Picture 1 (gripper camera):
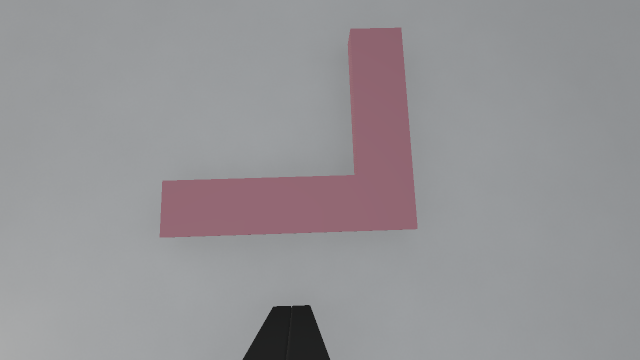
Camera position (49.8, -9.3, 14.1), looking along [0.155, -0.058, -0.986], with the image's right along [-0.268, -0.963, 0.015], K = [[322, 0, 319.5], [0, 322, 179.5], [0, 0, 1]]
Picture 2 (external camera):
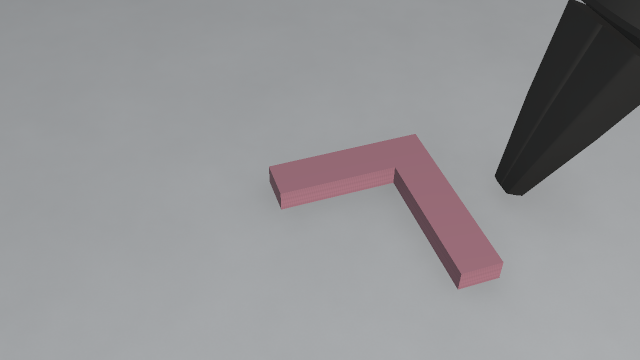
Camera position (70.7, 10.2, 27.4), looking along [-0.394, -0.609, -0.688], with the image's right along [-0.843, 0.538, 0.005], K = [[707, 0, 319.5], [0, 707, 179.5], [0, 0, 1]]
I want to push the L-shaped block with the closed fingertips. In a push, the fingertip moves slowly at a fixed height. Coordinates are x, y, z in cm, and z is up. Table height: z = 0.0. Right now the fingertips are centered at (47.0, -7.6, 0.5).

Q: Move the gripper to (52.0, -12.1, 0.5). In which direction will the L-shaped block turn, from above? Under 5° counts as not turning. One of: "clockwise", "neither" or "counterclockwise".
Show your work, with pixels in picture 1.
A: The push goes from (292, 315) to (364, 167).
In picture 1, it goes mostly up.
The center of mass is at (325, 164).
The push's line passes right of the center of mass.
Pushing up, right of the center of mass, turns it counterclockwise.
Answer: counterclockwise
